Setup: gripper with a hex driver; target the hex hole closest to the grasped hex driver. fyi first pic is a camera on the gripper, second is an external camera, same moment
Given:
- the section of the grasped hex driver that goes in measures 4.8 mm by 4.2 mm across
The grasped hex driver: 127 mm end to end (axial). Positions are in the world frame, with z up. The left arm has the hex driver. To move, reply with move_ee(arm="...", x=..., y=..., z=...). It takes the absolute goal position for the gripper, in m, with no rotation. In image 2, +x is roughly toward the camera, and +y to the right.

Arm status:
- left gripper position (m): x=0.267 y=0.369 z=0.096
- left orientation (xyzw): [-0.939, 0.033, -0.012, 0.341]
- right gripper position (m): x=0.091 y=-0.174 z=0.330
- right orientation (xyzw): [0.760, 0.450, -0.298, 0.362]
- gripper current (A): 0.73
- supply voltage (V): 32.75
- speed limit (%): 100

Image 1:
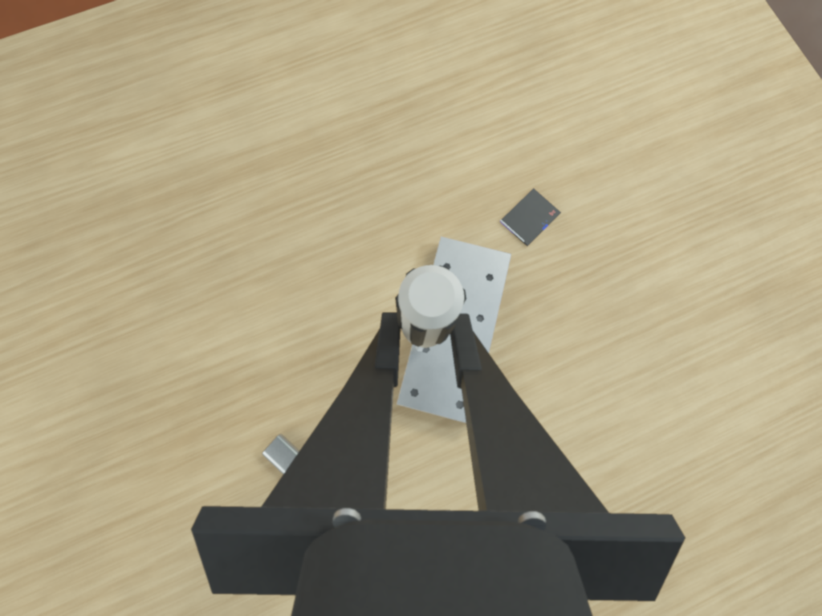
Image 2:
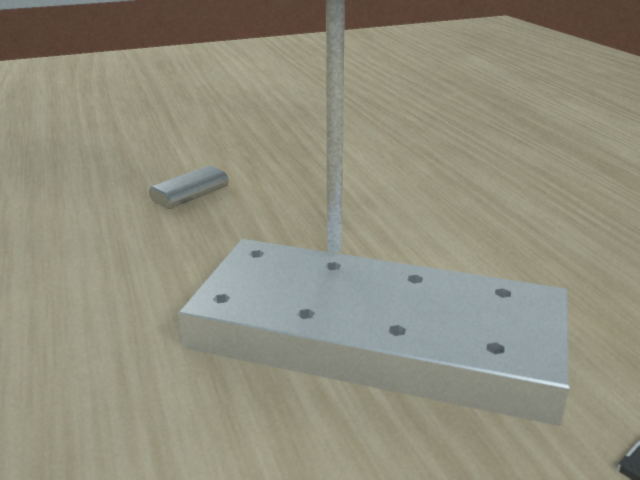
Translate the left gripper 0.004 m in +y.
move_ee(arm="left", x=0.267, y=0.373, z=0.096)
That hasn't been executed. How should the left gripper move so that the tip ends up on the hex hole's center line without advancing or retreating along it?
move_ee(arm="left", x=0.270, y=0.368, z=0.096)
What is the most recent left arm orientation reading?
[-0.939, 0.033, -0.012, 0.341]
